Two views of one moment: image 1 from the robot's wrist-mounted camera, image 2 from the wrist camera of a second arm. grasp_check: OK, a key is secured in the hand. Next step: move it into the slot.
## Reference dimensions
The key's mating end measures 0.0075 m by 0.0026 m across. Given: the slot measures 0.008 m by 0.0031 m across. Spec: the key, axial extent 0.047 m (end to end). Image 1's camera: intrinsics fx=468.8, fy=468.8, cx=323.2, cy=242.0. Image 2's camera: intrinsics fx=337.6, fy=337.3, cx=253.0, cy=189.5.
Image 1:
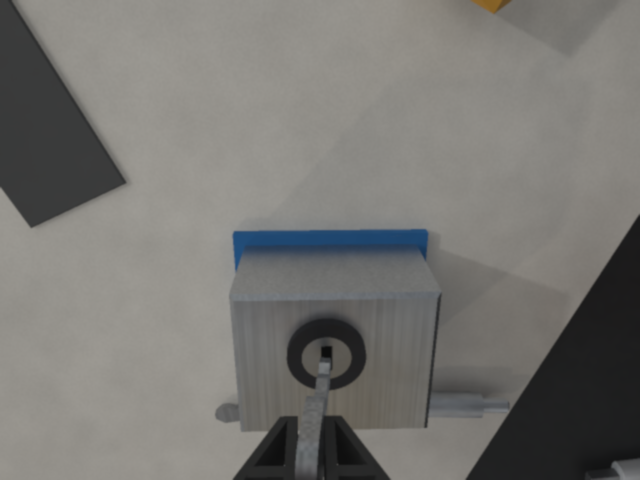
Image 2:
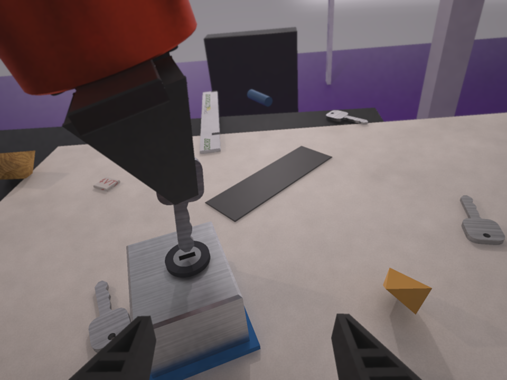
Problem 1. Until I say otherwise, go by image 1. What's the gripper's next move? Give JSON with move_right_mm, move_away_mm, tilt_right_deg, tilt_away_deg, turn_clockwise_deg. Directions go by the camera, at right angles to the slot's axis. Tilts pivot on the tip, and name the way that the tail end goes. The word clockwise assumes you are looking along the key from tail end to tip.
{"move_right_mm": 0.3, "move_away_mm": 0.7, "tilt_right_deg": 6, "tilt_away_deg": 8, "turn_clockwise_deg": -1}
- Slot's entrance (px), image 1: (326, 358)
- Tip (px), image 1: (325, 364)
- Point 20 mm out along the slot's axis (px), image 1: (329, 411)
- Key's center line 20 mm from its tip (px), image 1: (319, 409)
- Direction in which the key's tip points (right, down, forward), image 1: [0.08, -0.26, 0.96]
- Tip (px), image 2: (187, 250)
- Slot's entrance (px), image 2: (187, 256)
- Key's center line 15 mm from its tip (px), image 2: (184, 224)
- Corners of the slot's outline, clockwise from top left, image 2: (178, 256), (194, 251), (195, 255), (179, 260)
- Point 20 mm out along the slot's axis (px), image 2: (178, 224)
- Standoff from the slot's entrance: 3 mm
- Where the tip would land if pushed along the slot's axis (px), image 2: (188, 255)
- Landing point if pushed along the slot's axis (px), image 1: (325, 356)

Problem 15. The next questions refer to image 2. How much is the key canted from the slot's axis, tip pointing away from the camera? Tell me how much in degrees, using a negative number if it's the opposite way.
-5.9

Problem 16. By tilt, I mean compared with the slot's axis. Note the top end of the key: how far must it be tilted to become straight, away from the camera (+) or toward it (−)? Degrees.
-5.9°
